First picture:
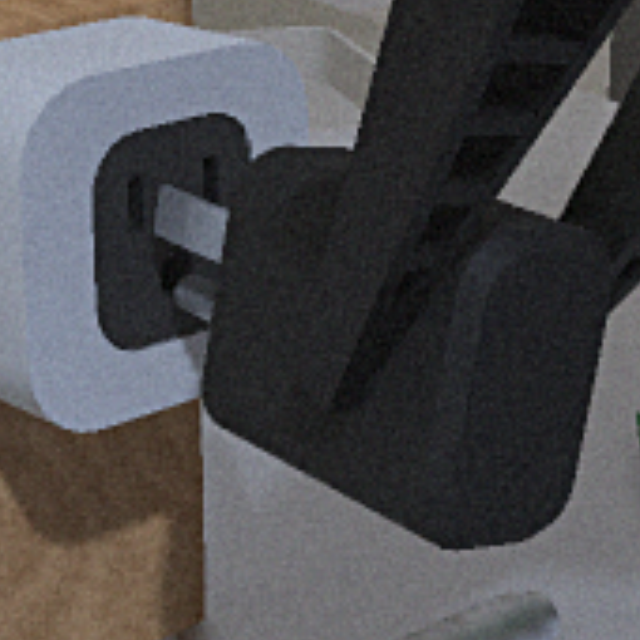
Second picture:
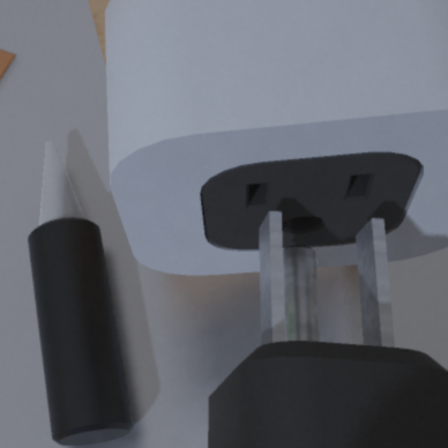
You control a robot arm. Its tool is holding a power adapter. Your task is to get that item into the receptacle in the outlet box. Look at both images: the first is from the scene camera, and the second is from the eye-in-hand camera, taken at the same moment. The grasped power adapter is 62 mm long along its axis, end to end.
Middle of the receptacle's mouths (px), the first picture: (176, 232)
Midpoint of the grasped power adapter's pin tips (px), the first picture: (193, 247)
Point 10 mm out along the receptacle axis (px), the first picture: (226, 248)
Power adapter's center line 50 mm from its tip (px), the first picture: (453, 362)
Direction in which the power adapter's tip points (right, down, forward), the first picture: [-0.55, -0.26, 0.79]
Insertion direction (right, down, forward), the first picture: [-0.63, -0.22, 0.75]
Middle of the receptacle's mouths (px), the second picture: (305, 208)
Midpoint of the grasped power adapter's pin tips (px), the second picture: (308, 235)
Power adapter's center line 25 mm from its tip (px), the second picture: (317, 427)
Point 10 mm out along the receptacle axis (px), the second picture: (316, 278)
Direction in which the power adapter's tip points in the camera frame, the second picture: [0.08, -0.91, 0.41]
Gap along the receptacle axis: 0.34 cm
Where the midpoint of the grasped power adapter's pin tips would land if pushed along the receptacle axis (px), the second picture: (305, 212)
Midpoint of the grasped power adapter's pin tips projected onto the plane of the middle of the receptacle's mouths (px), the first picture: (176, 241)

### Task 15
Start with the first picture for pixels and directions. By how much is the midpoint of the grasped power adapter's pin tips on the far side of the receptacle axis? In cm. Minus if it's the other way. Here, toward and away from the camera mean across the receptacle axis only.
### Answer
0.07

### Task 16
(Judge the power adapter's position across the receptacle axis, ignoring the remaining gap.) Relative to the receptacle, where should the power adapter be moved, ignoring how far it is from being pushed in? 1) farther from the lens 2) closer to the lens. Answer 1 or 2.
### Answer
2

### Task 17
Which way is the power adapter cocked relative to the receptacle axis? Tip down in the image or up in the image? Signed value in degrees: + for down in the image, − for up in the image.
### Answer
-4

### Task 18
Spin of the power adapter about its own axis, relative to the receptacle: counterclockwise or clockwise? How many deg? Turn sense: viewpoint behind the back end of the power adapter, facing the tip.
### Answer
Clockwise, 11 degrees

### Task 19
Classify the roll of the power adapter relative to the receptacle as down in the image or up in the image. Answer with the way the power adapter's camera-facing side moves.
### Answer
Up

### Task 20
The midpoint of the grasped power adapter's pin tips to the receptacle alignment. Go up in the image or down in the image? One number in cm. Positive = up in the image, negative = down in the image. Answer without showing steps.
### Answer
0.11

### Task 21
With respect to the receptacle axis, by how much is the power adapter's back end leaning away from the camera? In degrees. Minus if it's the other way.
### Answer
-4

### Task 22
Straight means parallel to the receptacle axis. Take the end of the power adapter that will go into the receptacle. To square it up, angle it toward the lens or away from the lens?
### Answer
Toward the lens
